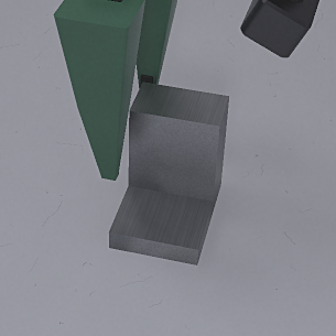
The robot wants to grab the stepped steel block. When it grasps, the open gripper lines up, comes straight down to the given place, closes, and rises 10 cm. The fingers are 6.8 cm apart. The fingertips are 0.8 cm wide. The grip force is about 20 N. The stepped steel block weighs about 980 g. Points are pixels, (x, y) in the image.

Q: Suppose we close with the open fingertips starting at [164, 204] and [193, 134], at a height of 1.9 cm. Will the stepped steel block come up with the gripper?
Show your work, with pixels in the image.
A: Way in: clear.
The fingers overlap it by 4.8 cm from their tips.
Width at the pads: 2.9 cm
Once gripped, the pads press on it head-on.
Weight: about 980 g
Center of mass: [174, 164], 0.7 cm horizontally from the middle of where it's gripped
The pads can hold that.
Answer: Yes.
